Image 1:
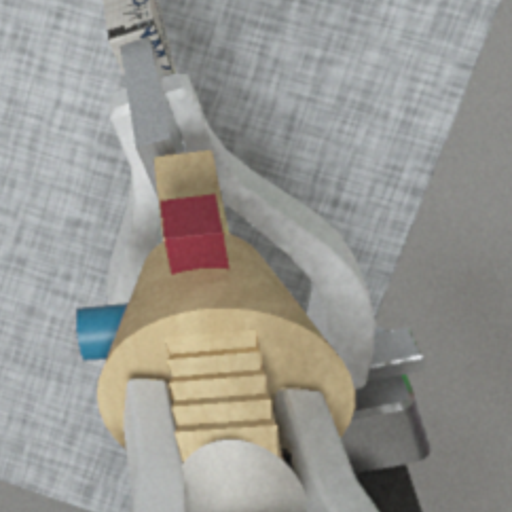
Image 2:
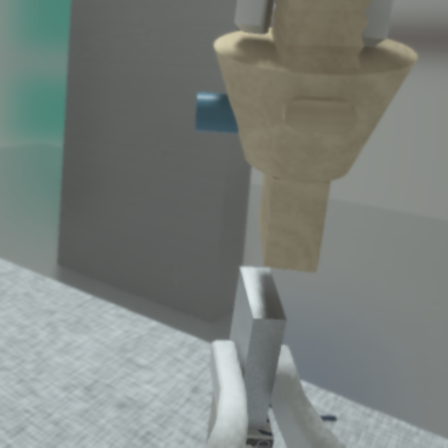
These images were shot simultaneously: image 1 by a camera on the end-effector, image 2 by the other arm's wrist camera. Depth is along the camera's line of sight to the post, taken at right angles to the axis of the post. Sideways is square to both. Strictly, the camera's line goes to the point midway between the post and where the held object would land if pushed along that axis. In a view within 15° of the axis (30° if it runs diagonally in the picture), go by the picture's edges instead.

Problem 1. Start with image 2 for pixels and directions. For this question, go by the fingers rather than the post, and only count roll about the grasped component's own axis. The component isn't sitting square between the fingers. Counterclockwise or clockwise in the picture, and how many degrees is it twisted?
Counterclockwise, 15°
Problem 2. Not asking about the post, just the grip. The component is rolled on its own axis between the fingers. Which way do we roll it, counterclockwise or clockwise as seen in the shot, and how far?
Clockwise, 15°
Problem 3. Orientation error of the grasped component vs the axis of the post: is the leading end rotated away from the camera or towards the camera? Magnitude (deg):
Towards, 3°
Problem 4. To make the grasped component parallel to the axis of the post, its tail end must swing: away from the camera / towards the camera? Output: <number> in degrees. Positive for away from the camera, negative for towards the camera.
-3
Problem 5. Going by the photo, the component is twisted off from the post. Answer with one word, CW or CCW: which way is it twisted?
CW
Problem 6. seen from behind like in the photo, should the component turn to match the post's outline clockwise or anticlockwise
anticlockwise
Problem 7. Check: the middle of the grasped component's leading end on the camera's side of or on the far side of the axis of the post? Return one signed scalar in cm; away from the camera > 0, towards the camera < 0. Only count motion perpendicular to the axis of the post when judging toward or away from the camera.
0.53
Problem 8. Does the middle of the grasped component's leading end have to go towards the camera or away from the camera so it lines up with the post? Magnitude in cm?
Towards, 0.53 cm
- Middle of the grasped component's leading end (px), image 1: (190, 195)
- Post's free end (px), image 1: (165, 173)
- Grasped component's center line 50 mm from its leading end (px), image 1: (222, 394)
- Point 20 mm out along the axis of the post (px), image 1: (177, 237)
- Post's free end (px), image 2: (262, 291)
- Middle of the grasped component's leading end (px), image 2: (285, 242)
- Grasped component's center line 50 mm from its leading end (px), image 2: (308, 52)
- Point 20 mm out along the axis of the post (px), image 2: (272, 228)
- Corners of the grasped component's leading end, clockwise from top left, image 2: (258, 216), (304, 221), (317, 273), (263, 267)
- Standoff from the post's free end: 1.30 cm
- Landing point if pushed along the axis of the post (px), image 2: (278, 282)
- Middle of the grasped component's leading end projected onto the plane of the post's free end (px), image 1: (181, 154)
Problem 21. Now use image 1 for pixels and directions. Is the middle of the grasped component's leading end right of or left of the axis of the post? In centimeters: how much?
Right, 0.44 cm
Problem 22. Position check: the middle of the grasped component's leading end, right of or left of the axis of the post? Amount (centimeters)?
Right, 0.44 cm
